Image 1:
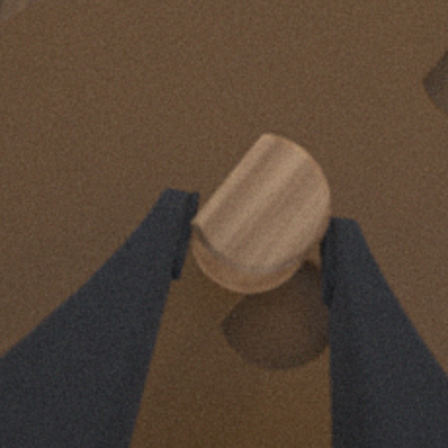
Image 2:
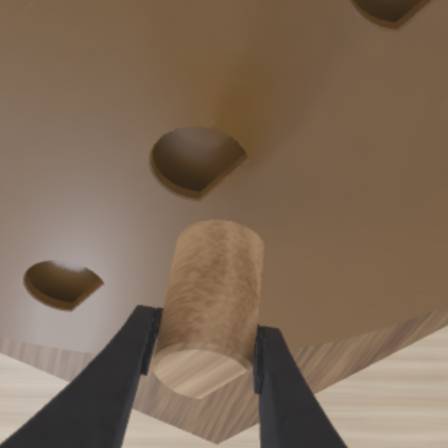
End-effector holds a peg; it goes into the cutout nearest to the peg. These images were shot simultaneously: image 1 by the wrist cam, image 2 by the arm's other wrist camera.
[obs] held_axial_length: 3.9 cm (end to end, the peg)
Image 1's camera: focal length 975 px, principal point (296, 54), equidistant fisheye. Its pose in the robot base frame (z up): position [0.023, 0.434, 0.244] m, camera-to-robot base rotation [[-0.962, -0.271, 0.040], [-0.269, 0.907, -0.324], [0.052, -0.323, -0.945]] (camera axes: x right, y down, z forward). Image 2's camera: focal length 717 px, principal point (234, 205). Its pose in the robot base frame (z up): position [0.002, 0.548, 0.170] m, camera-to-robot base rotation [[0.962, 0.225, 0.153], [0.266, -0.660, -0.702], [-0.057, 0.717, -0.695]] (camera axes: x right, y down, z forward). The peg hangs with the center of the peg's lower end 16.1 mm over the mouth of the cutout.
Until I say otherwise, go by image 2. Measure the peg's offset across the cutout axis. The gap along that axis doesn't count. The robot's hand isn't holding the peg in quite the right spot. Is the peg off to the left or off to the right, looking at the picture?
It's off to the right.
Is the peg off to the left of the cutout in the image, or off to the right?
It's off to the right.
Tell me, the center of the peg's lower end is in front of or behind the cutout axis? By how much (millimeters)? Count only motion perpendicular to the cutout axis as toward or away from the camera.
behind, 13.5 mm
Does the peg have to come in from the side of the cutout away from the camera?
Yes
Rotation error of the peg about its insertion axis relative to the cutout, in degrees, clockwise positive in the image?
-2
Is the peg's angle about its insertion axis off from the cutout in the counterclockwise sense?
Yes.
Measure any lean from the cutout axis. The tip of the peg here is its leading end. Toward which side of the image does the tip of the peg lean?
Right
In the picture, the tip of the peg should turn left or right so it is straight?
left
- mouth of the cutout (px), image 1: (279, 310)
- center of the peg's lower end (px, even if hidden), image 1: (249, 235)
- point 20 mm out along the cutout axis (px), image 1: (283, 303)
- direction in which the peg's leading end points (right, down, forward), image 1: [-0.09, 0.32, 0.94]
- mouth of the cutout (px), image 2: (199, 165)
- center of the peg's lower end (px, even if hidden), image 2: (221, 247)
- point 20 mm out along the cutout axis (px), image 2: (192, 220)
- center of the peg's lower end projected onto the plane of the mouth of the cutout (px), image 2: (225, 204)
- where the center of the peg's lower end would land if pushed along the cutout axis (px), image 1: (248, 245)
